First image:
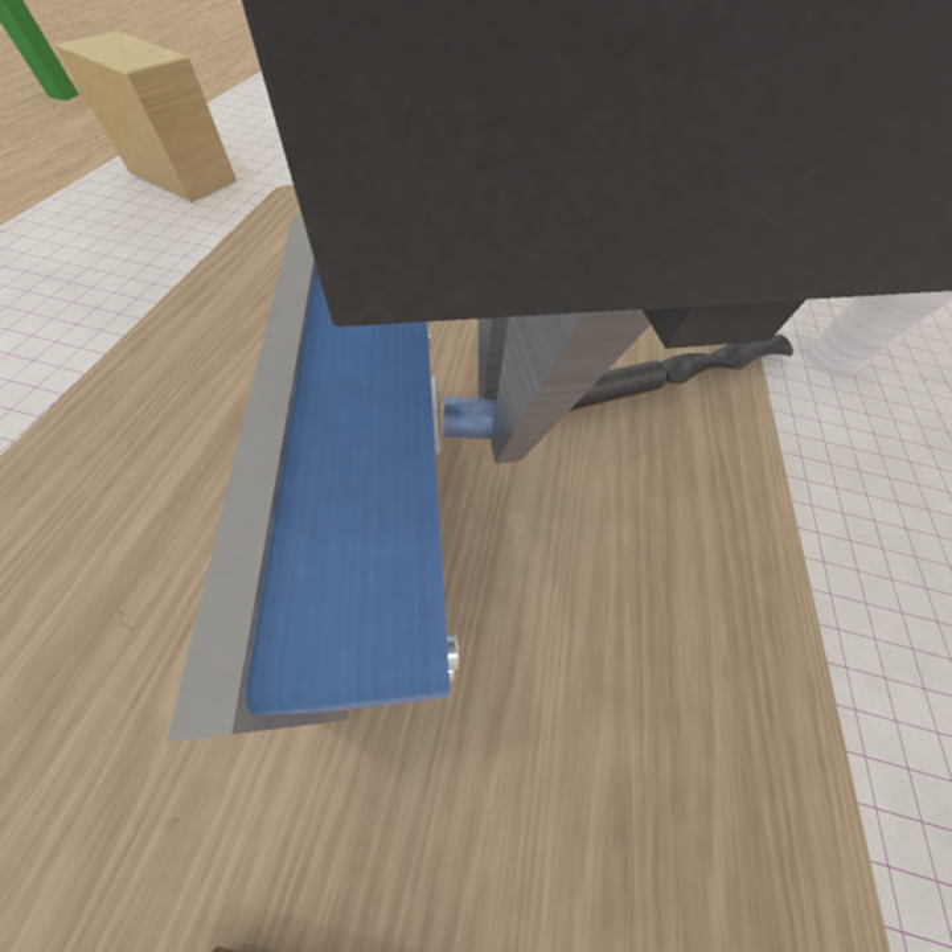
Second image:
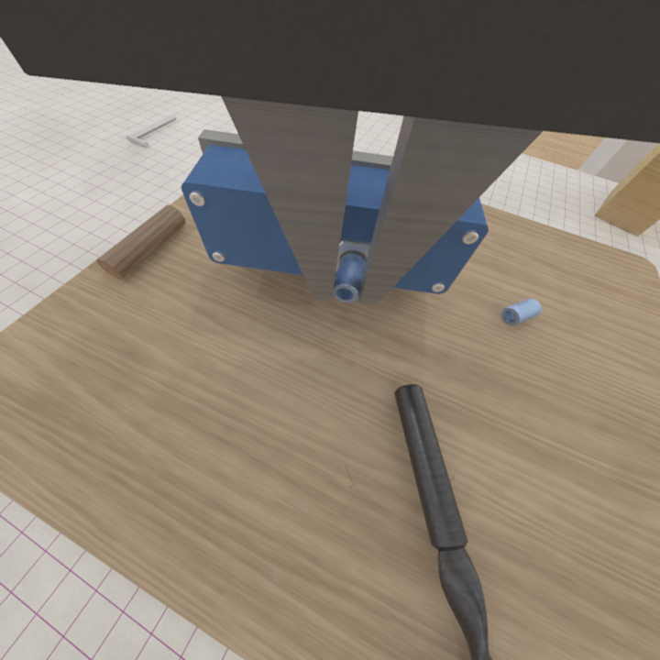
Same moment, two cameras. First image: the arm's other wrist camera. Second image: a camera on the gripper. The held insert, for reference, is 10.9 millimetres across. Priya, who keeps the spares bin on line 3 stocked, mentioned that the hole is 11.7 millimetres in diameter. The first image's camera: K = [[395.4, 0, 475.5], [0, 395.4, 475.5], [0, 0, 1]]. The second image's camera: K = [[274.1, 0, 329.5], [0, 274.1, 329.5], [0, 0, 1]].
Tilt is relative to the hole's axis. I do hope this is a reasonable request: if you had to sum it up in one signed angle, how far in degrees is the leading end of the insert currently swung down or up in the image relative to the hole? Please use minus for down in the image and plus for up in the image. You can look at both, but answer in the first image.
+5°

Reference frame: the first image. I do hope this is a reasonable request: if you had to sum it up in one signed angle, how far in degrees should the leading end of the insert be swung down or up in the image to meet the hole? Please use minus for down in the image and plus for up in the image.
-5°

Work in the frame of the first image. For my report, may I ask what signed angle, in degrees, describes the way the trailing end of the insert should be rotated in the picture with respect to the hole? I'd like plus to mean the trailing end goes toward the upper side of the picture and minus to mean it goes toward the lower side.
+5°

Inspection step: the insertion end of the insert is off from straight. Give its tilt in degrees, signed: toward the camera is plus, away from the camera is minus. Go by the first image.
-5°

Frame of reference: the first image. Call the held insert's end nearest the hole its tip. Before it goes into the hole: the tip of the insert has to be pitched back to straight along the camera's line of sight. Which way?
Toward the lens
